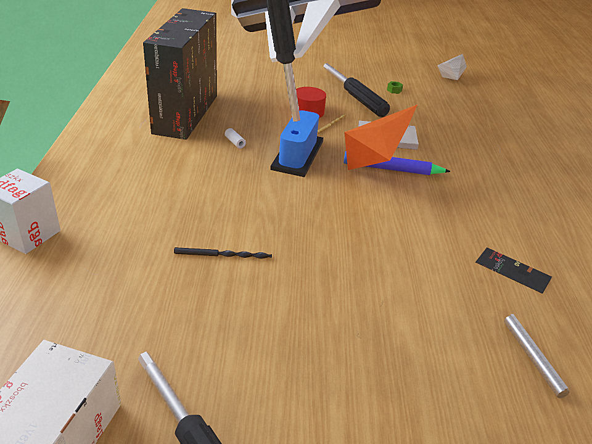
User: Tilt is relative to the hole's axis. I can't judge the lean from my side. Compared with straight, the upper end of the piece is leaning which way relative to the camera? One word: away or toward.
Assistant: away
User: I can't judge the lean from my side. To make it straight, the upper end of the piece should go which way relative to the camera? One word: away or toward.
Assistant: toward
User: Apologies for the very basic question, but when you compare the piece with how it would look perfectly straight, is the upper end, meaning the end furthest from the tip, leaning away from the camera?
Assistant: Yes
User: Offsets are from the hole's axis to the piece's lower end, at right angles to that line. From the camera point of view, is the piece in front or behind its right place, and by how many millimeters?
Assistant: In front, 6.2 mm
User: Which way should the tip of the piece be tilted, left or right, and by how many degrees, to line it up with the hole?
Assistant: Left, 13 degrees
